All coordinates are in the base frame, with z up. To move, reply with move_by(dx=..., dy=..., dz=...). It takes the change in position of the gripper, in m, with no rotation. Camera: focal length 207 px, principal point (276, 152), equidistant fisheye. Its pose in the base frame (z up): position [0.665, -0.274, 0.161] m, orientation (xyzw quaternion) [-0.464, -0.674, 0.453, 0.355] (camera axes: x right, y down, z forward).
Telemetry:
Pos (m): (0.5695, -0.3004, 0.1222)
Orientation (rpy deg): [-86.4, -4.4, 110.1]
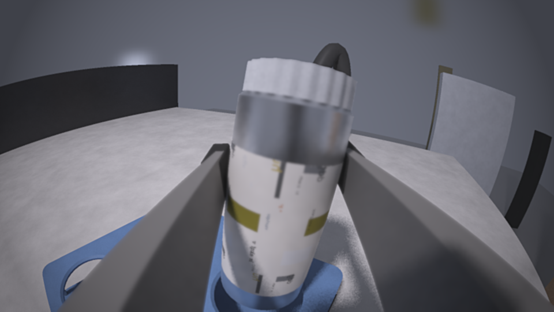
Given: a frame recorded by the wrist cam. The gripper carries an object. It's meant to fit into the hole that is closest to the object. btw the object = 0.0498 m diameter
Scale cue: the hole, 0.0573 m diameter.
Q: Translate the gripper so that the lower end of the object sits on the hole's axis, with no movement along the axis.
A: move_by(dx=0.0047, dy=0.0002, dz=0.0000)

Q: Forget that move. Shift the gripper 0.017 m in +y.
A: move_by(dx=0.0000, dy=0.0170, dz=0.0000)

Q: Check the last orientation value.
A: [-86.4, -4.4, 110.1]
